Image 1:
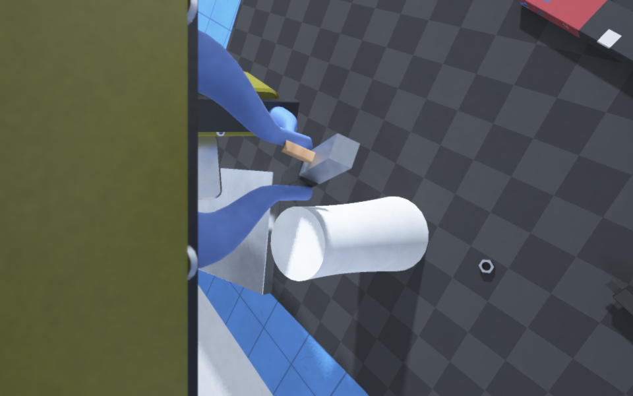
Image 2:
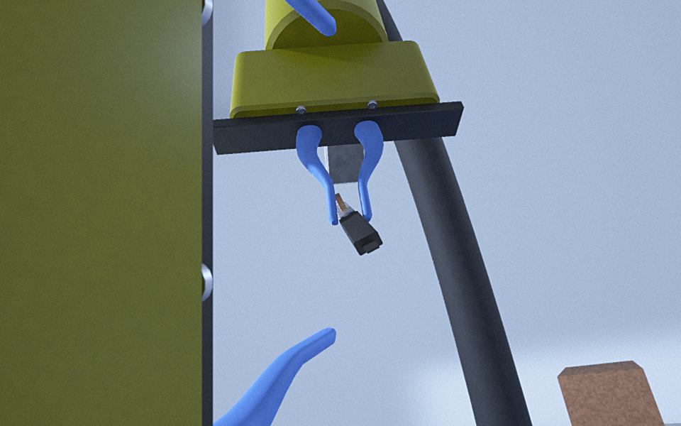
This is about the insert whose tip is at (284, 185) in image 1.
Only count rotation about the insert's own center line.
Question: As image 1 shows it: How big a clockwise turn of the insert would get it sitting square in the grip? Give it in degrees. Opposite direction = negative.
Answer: -21.8
